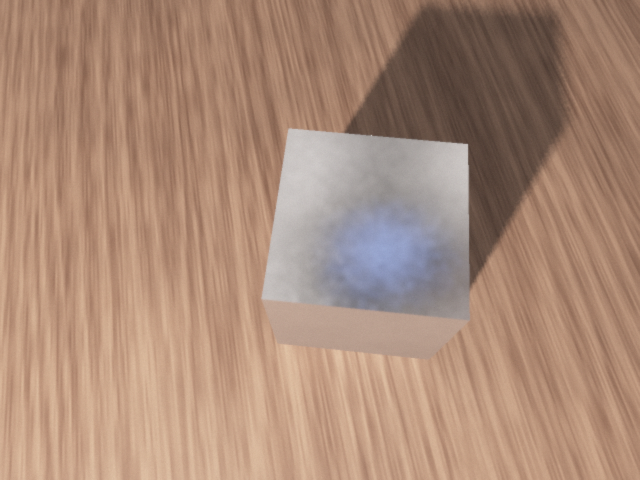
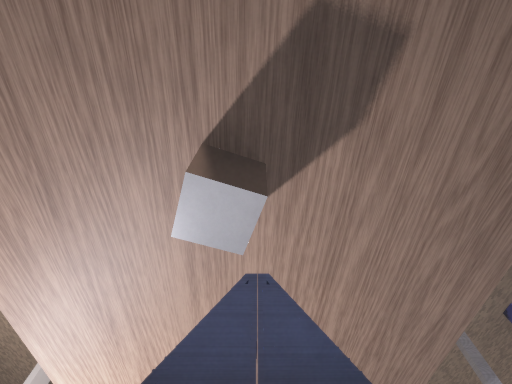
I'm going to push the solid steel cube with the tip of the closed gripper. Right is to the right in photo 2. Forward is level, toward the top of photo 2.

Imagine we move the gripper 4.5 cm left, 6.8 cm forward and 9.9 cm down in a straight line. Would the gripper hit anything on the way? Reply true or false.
false
